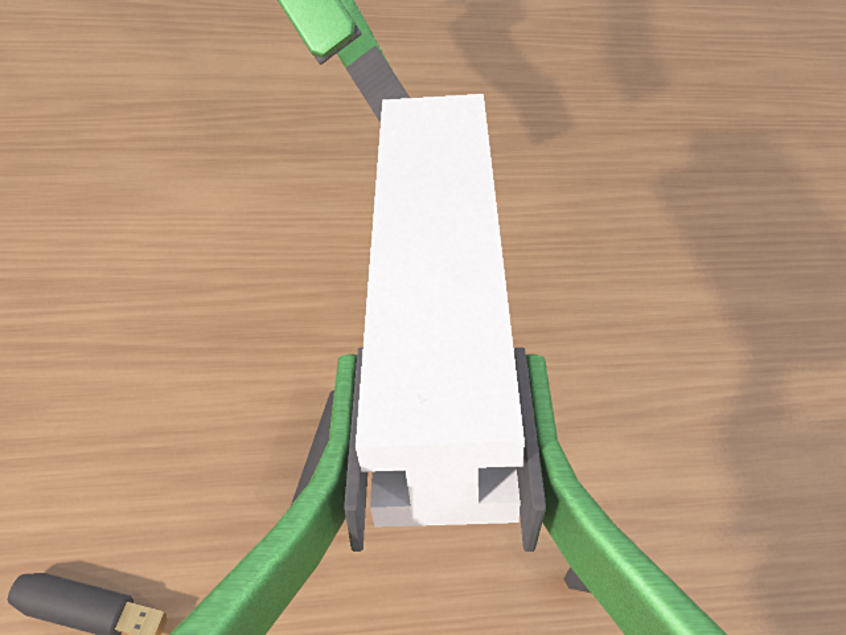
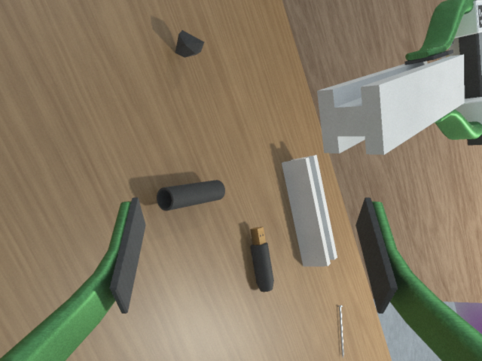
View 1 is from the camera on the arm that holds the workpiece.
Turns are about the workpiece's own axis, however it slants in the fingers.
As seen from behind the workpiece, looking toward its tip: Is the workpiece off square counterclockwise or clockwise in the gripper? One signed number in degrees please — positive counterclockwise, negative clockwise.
+3.8
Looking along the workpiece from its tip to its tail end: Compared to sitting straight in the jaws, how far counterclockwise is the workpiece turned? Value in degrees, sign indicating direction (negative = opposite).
-3.8
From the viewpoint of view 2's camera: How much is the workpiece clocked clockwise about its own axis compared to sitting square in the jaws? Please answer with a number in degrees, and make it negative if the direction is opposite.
+3.8
